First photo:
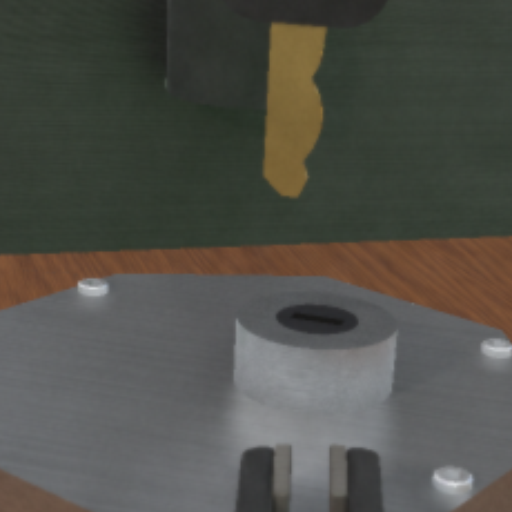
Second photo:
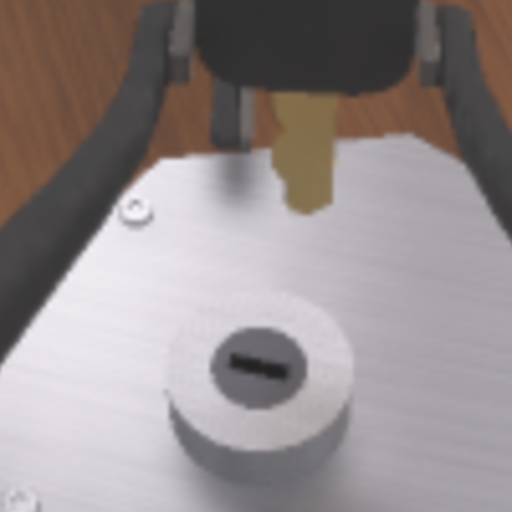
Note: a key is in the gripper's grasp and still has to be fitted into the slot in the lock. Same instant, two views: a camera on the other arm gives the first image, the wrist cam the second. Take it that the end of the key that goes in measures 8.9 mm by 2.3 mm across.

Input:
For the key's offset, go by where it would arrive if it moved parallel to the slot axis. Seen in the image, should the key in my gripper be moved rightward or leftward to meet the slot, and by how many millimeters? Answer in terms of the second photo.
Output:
Leftward, 6.2 mm
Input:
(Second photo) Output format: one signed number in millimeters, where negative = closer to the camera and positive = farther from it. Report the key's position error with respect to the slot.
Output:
11.8
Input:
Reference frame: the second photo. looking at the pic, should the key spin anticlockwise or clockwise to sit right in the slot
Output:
clockwise
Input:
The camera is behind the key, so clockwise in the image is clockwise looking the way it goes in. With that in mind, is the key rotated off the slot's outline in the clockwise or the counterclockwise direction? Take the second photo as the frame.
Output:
It's rotated off in the counterclockwise direction.
